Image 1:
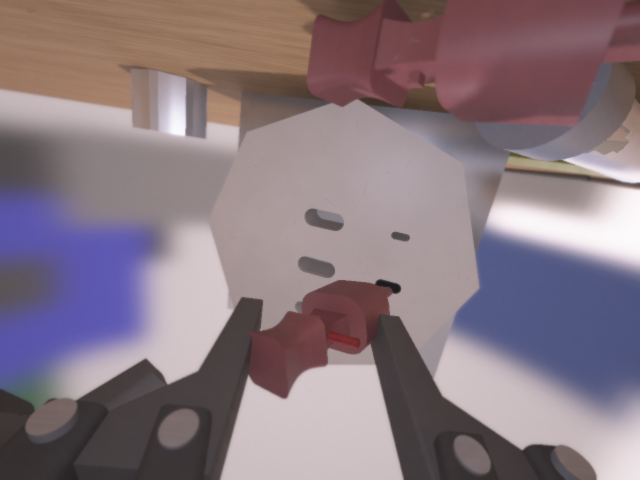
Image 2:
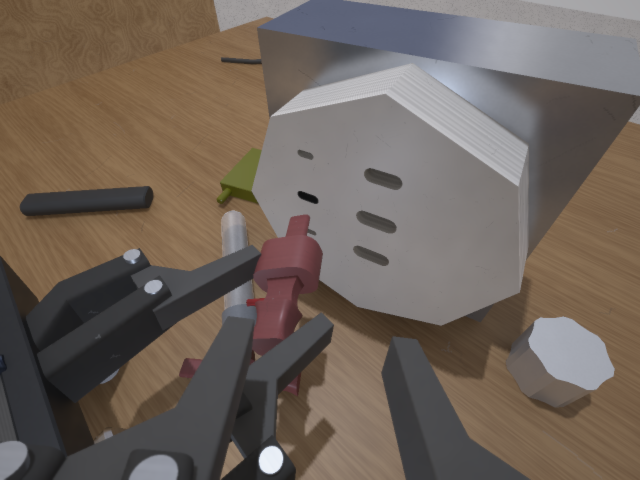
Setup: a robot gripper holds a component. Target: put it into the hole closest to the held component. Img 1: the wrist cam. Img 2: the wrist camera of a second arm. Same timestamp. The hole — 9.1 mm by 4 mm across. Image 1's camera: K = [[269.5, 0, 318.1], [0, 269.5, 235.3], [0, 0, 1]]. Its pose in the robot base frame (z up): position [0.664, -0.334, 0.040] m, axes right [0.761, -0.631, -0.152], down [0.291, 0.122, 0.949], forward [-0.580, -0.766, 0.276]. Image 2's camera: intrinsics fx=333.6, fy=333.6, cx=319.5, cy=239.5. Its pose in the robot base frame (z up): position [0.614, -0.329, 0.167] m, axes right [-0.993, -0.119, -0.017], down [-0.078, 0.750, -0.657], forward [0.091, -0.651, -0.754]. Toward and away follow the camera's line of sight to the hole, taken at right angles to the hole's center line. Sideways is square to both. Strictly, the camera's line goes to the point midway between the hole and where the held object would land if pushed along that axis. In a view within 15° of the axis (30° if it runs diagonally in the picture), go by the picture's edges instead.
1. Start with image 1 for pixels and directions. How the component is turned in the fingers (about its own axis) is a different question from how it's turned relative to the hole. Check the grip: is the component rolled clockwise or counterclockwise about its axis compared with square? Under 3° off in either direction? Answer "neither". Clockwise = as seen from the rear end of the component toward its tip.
Counterclockwise
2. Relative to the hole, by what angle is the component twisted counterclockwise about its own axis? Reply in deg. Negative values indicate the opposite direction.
18
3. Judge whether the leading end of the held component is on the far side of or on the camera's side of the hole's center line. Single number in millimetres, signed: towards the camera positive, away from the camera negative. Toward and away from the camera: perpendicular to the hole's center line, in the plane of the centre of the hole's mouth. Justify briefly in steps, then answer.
Image 1: tip at (381, 290), hole at (387, 286)
Image 2: tip at (300, 217), hole at (307, 197)
Let g be the gap along the axis, d the offset away from image 1's camera, and s the offset to the right in image 1
s ≈ -1.9 mm
In image 1 it looks 1.7 mm out along the axis: 0.4 g + 0.92 d + 0.02 s = 1.7
In image 2 it looks 7.6 mm out along the axis: 0.78 g - 0.52 d + 0.36 s = 7.6
Solving: g = 9.2 mm, d = -2.1 mm
Final answer: 2.1
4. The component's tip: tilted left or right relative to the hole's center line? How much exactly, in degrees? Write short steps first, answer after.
Tip at (381, 290)
50 mm back along its center line: (265, 362)
If it were straight, that would be at (356, 415)
The difference has a component of 103.1 px left
At about 5.55 px/mm, that's 103.1 / 5.55 = 18.6 mm
Its rear end leans asin(18.6 / 50) = 22° that way, so its tip points right
Final answer: Right, 22°
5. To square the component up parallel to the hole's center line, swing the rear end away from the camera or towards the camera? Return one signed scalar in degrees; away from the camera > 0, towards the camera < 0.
1
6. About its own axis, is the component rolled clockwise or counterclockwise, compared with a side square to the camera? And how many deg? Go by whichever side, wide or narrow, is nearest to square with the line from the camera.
Clockwise, 34°
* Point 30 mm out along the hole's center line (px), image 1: (381, 331)
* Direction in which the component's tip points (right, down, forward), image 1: [0.63, -0.12, 0.77]
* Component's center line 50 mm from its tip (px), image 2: (270, 346)
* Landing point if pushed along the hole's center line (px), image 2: (312, 202)
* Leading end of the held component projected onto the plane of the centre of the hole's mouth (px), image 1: (383, 280)
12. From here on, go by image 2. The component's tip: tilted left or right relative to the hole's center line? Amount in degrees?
Left, 19°
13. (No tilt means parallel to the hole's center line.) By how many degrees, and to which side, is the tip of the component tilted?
19° to the left
